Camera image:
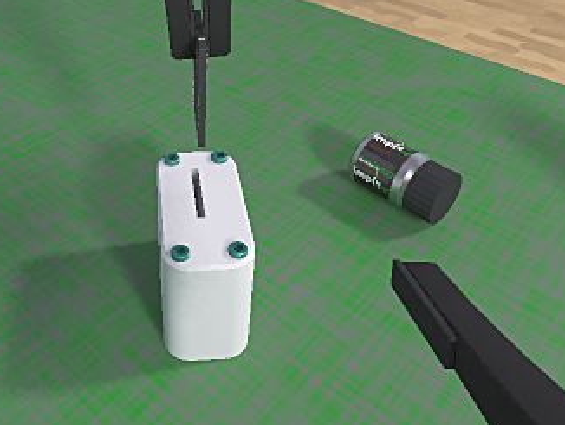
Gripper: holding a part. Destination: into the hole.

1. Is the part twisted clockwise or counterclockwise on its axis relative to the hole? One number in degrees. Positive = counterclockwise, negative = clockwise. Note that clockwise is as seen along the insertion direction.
-1.8
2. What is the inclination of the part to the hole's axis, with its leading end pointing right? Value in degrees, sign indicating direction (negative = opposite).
0.0
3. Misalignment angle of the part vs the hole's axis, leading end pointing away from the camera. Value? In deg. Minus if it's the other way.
0.0
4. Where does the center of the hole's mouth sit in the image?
[197, 191]
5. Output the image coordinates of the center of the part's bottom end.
[199, 124]
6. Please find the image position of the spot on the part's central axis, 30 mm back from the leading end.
[199, 34]
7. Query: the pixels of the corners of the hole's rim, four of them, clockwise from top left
[190, 168], [198, 168], [205, 217], [197, 217]
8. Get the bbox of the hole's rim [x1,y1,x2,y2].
[190, 168, 205, 217]
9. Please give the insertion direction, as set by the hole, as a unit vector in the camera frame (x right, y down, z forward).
[0.02, 0.84, 0.54]
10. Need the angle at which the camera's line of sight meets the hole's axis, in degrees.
49.0°
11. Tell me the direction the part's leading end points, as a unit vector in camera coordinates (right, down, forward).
[0.02, 0.84, 0.54]
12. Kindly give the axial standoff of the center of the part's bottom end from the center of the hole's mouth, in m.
0.0278 m
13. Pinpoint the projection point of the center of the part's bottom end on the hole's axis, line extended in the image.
[198, 121]
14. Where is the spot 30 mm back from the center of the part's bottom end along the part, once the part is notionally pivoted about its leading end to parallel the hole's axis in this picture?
[199, 34]
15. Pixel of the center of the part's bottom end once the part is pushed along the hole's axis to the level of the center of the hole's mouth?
[198, 193]
